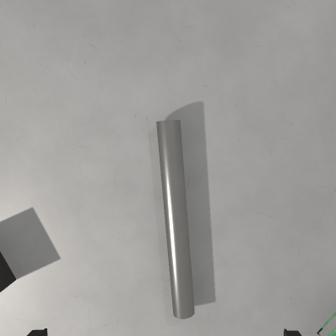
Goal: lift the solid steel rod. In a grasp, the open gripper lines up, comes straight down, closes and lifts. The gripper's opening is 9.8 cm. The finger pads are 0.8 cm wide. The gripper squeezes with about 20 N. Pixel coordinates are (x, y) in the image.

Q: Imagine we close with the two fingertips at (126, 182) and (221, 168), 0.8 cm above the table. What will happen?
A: It swings in the fingers, since they grip too far from its center of mass.
